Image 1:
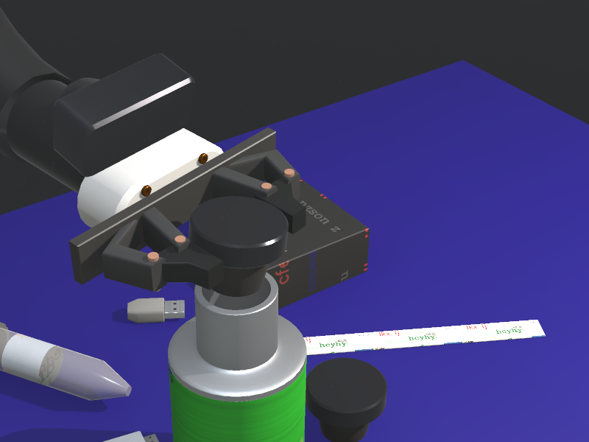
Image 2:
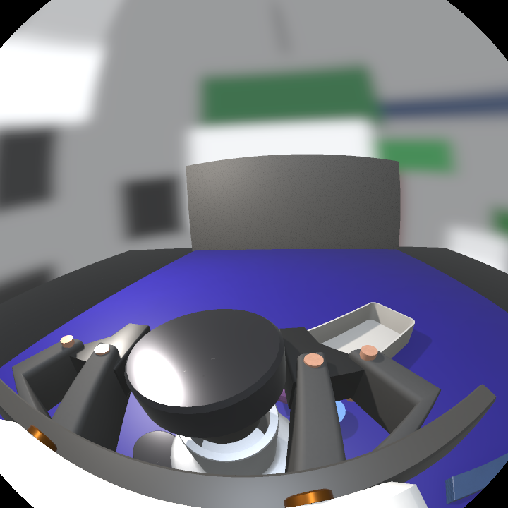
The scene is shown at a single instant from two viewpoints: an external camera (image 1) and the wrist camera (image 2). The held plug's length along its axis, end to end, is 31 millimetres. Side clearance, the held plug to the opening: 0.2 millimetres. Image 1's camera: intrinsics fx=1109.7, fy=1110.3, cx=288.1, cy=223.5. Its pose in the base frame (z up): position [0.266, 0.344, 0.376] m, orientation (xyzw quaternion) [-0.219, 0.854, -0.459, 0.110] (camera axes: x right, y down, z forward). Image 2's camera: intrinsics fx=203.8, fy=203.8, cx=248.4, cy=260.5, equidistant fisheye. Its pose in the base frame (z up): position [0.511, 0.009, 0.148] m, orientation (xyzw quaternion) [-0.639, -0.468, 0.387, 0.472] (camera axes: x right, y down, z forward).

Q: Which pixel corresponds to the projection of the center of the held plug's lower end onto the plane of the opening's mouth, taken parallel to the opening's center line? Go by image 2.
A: (226, 419)

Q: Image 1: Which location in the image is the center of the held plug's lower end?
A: (234, 280)

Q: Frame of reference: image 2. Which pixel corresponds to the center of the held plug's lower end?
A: (225, 413)

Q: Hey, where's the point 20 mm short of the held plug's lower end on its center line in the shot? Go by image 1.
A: (237, 242)

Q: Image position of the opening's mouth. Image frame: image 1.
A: (236, 288)

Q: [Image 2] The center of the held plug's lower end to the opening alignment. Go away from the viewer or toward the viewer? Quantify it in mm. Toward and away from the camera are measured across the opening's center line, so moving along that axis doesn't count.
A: 1.1 mm away

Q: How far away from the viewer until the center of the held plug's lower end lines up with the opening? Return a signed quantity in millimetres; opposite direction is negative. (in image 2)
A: 1.1

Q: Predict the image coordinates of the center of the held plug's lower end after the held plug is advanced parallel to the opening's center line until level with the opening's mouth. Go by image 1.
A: (234, 287)

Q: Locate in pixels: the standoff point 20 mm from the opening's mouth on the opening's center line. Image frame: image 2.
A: (218, 382)

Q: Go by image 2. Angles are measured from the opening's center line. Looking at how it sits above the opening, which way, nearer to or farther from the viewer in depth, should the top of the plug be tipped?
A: Toward the viewer

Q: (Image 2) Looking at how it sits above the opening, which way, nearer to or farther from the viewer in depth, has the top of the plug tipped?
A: Away from the viewer

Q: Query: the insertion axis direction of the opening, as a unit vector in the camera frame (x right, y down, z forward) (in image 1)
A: [-0.01, 0.83, 0.55]

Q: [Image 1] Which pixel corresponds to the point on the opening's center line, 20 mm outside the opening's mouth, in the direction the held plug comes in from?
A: (235, 251)

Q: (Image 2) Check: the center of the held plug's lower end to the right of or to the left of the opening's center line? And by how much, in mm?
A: 0.2 mm left

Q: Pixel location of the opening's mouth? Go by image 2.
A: (226, 416)

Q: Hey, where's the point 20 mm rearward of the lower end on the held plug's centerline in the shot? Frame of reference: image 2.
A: (210, 375)

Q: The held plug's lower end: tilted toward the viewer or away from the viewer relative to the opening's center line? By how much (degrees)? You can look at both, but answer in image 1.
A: 3° toward

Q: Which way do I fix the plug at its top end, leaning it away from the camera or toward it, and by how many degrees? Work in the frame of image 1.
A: Toward the camera, 3°
